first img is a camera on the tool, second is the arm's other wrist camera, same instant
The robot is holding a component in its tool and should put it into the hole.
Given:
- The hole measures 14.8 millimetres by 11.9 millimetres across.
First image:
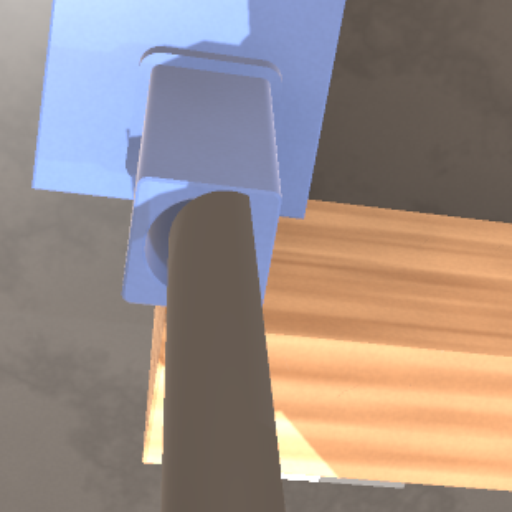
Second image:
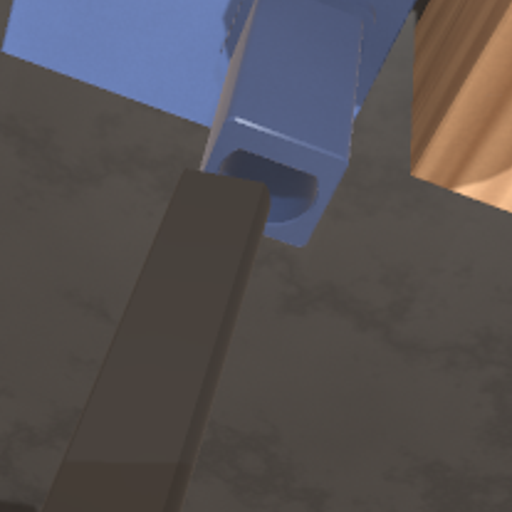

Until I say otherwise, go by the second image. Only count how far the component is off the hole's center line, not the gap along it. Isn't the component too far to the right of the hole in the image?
No
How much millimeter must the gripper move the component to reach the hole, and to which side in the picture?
5.7 mm to the right
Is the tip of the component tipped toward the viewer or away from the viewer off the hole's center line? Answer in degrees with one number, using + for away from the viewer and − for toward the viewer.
1
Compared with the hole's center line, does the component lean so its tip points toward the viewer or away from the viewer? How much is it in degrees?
1 degree away
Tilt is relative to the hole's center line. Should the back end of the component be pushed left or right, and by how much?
Right, 4°
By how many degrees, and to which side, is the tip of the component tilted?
4° to the right
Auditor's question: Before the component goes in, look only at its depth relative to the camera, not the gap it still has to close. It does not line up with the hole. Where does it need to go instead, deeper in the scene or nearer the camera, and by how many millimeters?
Deeper in the scene, 3.0 mm
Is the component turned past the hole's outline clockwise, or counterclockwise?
counterclockwise
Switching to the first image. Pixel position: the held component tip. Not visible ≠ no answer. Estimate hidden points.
(223, 237)
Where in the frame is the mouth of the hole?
(201, 249)
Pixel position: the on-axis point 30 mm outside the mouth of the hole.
(198, 379)
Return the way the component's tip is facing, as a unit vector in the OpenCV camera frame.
[-0.16, -0.30, 0.94]
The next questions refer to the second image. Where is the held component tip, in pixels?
(224, 193)
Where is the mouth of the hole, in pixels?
(266, 186)
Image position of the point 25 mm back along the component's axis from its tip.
(182, 312)
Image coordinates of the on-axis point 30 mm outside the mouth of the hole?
(238, 330)
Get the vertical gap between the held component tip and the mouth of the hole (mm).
7.5
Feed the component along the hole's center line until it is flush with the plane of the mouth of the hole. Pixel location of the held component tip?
(232, 162)
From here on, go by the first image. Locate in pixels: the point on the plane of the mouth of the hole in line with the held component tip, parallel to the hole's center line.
(222, 210)
